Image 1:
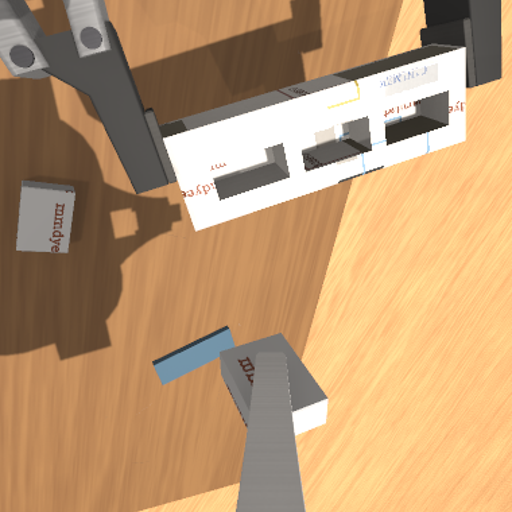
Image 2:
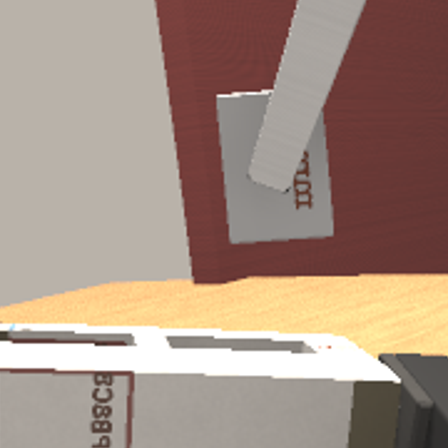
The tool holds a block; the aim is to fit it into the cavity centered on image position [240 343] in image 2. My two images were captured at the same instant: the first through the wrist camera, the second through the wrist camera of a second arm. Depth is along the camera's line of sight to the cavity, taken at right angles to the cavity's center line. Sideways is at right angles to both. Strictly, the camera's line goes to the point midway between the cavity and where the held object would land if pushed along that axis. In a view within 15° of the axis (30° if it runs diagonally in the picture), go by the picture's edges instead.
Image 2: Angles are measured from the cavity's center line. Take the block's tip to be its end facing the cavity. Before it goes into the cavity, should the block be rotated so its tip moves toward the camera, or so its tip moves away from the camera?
It should be rotated so its tip moves away from the camera.
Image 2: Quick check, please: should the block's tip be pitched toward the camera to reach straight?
No
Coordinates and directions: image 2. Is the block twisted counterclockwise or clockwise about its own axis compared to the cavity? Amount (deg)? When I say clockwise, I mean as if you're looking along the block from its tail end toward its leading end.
Clockwise, 12 deg
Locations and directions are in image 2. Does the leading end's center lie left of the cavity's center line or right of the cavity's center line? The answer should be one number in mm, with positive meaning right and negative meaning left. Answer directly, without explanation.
5.7
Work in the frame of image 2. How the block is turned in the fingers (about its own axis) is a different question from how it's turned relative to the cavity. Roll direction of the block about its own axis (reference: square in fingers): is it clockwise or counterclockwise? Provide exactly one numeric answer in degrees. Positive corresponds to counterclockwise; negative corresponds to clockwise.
0
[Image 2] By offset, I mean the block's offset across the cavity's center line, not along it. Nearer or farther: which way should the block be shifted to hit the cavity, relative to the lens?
Nearer
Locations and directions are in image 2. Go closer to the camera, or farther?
Closer.
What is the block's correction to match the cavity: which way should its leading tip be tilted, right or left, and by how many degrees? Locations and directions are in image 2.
Left, 8 degrees
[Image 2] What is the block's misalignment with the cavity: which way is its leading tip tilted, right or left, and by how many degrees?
Right, 8 degrees
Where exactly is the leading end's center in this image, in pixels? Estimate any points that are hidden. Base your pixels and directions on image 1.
[250, 352]
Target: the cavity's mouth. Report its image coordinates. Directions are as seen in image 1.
[251, 171]
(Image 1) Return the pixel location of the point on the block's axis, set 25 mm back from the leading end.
[288, 416]
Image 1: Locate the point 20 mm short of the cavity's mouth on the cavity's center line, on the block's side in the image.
[272, 198]
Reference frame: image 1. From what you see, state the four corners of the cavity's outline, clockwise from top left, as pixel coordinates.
[208, 166], [283, 142], [290, 177], [219, 200]
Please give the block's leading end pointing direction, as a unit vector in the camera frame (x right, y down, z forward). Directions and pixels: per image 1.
[-0.42, -0.44, 0.80]
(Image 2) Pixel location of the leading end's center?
[282, 239]
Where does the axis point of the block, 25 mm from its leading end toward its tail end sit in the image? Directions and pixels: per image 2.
[270, 108]
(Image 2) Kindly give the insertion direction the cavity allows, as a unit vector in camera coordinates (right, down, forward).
[-0.04, 0.96, 0.26]
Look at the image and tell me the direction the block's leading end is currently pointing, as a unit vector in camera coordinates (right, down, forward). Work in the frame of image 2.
[0.10, 0.97, 0.20]
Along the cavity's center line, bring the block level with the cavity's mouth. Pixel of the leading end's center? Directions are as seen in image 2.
[278, 299]
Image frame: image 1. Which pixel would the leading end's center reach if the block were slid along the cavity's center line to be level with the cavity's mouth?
[242, 328]
